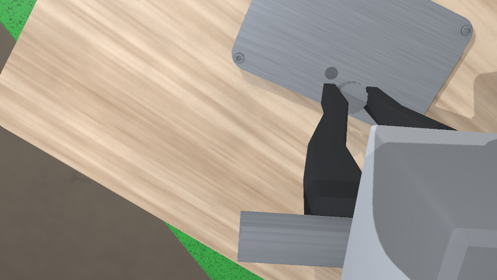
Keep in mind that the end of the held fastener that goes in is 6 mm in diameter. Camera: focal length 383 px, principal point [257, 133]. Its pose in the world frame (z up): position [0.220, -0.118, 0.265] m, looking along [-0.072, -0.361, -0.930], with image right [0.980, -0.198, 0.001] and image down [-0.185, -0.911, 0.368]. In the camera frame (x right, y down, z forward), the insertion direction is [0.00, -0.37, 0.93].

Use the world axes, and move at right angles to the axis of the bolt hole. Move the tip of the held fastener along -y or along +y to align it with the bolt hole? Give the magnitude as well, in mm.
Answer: 0.2 mm +y
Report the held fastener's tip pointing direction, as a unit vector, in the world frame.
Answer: [-0.07, -0.04, -1.00]
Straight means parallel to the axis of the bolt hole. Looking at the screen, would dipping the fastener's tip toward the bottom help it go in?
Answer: No
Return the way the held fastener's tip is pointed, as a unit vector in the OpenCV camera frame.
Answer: [-0.07, -0.31, 0.95]
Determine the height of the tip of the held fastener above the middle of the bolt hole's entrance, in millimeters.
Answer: 26.9
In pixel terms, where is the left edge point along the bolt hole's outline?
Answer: [324, 73]
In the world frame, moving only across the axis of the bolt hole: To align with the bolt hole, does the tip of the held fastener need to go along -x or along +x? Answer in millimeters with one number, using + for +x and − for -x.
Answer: 2.6
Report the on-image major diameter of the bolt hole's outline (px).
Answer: 13
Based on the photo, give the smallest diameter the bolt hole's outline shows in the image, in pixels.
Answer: 12
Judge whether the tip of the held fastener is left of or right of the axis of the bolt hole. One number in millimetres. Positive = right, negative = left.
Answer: -2.5
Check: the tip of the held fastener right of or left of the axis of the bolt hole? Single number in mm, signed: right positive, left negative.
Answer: -2.5
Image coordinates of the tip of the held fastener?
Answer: [335, 86]
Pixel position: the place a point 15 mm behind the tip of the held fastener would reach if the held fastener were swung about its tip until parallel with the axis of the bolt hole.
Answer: [341, 94]
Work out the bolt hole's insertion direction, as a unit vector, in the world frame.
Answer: [0.00, 0.00, -1.00]
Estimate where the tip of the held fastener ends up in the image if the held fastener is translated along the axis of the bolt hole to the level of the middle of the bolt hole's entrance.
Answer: [326, 74]
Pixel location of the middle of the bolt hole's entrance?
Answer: [331, 73]
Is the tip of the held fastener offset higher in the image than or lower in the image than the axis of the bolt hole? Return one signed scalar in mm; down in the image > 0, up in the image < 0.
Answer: 0.7
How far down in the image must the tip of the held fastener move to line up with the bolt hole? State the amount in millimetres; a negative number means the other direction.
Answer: -0.7
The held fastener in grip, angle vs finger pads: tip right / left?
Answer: left
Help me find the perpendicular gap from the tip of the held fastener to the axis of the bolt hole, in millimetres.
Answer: 2.6
